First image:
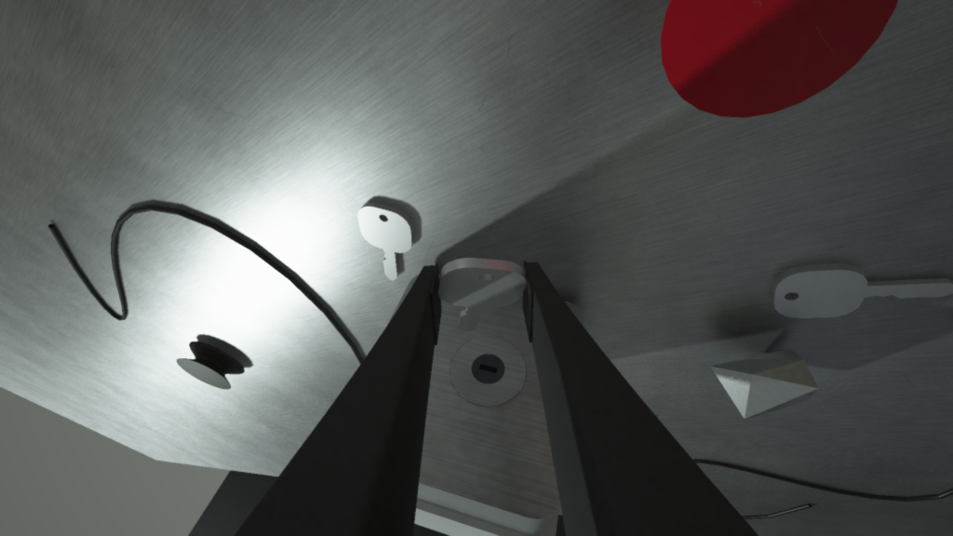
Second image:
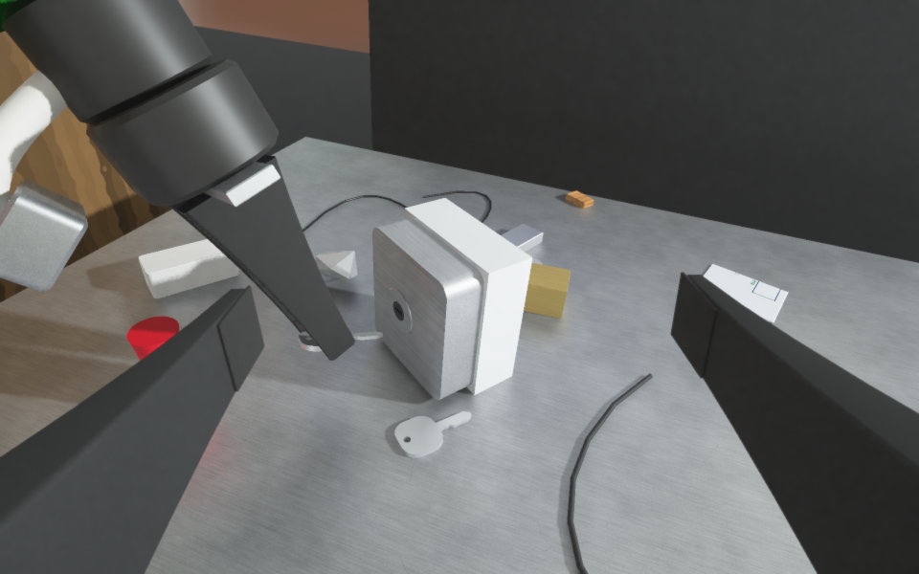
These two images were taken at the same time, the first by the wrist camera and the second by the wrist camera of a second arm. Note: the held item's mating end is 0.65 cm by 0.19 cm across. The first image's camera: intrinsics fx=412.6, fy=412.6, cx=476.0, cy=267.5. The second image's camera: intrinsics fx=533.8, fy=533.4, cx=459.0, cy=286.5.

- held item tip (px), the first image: (464, 329)
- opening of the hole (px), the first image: (488, 368)
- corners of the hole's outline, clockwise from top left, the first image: (480, 363), (497, 368), (496, 373), (478, 368)
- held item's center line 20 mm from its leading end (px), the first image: (473, 305)
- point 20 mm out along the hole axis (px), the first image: (488, 338)
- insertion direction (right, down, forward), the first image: [0.01, 0.68, 0.73]
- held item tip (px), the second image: (382, 334)
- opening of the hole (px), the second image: (398, 311)
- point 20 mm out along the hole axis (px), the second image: (368, 322)
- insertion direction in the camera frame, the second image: [0.81, -0.30, 0.51]
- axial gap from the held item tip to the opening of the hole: 16.5 mm
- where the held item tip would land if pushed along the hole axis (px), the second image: (407, 324)
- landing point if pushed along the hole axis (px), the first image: (466, 353)

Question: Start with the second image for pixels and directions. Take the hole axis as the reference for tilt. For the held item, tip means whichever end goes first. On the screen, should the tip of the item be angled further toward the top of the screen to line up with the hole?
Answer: Yes

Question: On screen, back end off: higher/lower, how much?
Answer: Higher, 16°

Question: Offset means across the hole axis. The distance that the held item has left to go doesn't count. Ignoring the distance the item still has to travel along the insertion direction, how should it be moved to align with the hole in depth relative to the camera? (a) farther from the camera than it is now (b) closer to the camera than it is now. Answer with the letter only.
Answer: a

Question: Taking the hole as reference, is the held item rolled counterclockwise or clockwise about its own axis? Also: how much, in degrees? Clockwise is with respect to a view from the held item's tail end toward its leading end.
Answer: 17 degrees counterclockwise

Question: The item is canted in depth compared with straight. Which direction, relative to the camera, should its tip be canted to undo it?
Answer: Away from the camera

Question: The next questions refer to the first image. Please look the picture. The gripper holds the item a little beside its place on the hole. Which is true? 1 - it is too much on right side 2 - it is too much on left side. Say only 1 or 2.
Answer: 2

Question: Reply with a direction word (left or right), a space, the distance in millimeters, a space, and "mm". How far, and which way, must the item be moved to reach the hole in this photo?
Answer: right 8.2 mm
